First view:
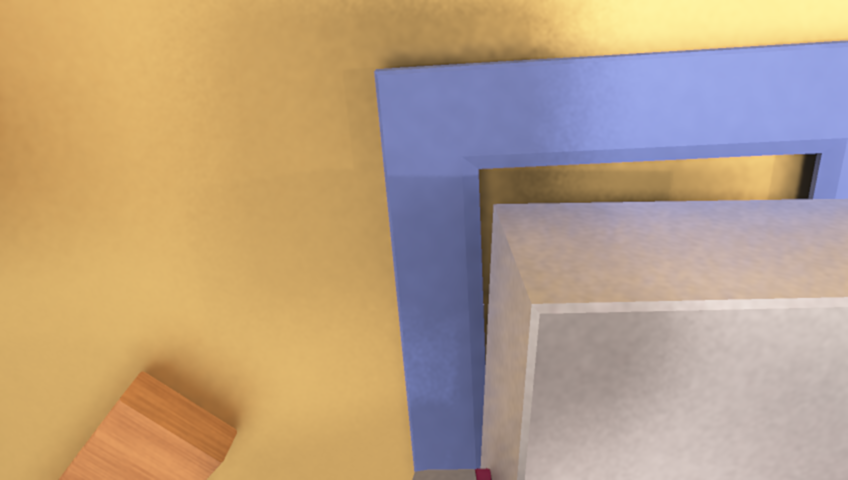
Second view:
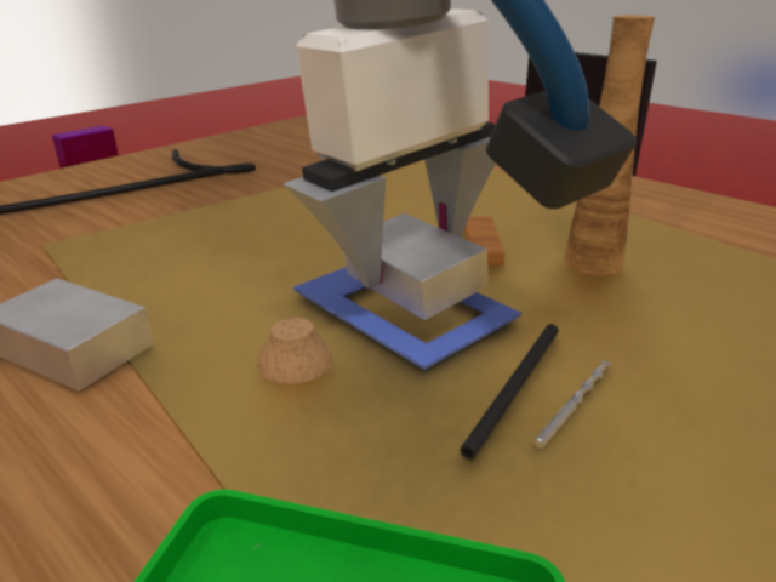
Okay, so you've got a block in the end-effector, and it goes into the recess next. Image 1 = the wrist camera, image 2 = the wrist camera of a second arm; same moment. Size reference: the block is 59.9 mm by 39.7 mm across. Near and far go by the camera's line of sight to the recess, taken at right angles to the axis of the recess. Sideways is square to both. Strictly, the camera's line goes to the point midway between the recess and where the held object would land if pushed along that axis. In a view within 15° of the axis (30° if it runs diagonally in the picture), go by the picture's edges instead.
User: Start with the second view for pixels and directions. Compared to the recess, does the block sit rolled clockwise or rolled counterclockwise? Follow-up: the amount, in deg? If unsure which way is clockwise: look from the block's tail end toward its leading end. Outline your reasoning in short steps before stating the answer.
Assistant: Across its leading end, its midline runs from (384,296) to (444,266)
Matched to the recess, that would run from (385,297) to (442,265)
So it's rolled about 4° clockwise
So: 4° clockwise
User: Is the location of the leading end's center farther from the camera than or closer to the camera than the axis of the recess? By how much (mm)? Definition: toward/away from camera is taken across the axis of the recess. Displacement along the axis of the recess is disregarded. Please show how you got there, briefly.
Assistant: The second view: leading end at (415,280), recess at (412,302)
The first view: leading end at (642,426), recess at (631,372)
Let g be the gap along the axis, d the offset away from the second view's camera, and s the offset to the right in the second view
s ≈ 1.4 mm
In the second view it looks 10.6 mm out along the axis: 0.87 g + 0.49 d = 10.6
In the first view it looks -1.2 mm across the axis (right is positive): -0.91 d - 0.42 s = -1.2
Solving: g = 11.8 mm, d = 0.7 mm
So: 0.7 mm farther
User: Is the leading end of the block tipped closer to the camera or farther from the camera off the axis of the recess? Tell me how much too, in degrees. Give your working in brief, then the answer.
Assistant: If it were straight, the block would be seen about 63° from end-on
It's seen about 59° from end-on
Its tail end leans 63 - 59 = 4° closer to the camera, so its leading end points farther from the camera
So: 4° farther
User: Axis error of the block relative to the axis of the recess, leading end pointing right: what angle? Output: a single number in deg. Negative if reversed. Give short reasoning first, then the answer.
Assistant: Leading end at (415,280)
20 mm back along its center line: (412,244)
If it were straight, that would be at (415,243)
The difference has a component of 3.6 px left
At about 2.11 px/mm, that's 3.6 / 2.11 = 1.7 mm
Its tail end leans asin(1.7 / 20) = 5° that way, so its leading end points right
So: +5
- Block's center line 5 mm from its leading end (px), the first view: (657,456)
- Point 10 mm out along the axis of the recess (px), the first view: (650,420)
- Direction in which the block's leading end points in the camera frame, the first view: [-0.04, -0.42, 0.91]
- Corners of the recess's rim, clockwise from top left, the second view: (341,293), (400,269), (485,310), (426,341)
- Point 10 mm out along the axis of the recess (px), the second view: (412,284)
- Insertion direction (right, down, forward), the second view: [0.01, 0.88, 0.48]
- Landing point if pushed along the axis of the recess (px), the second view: (414,301)
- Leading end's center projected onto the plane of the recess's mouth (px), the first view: (621,369)
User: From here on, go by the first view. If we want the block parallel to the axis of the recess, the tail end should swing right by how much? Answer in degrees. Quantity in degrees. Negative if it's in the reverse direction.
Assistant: -5
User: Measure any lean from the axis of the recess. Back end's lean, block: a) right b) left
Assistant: a
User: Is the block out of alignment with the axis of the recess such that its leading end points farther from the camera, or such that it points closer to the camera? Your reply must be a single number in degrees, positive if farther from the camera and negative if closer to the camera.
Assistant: -3
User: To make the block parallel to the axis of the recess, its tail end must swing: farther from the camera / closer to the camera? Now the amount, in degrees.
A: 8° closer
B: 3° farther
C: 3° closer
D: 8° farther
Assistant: C
